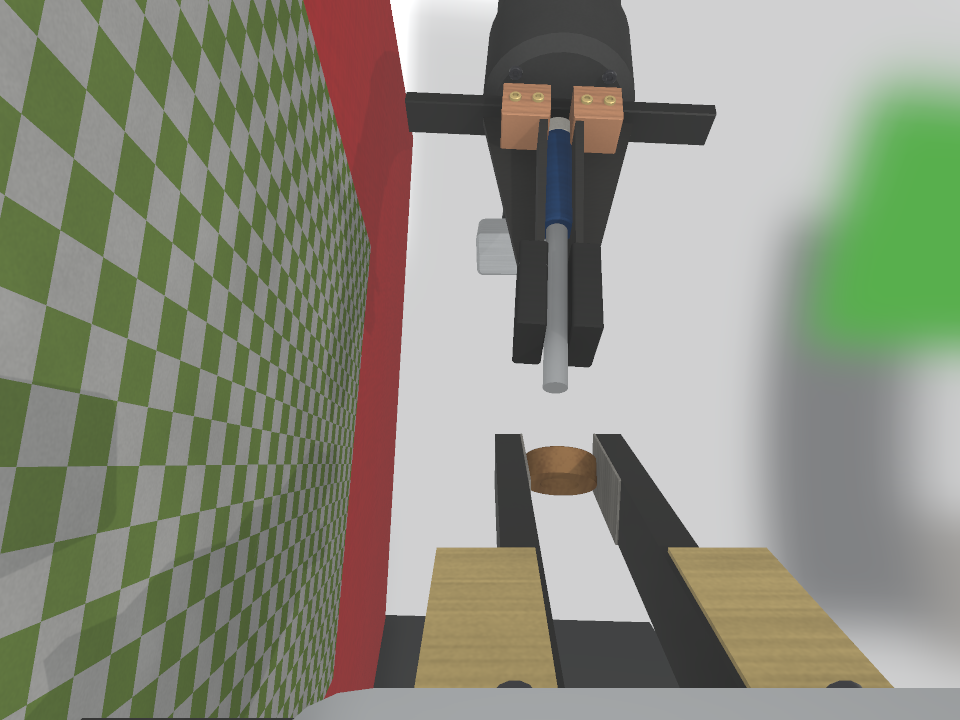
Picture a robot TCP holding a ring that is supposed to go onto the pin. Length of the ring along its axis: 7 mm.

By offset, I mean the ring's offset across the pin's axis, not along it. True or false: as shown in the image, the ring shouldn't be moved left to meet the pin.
False
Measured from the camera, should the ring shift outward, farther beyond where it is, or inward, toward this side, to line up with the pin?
Inward
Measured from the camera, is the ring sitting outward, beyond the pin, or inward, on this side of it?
Outward
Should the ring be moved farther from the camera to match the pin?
No
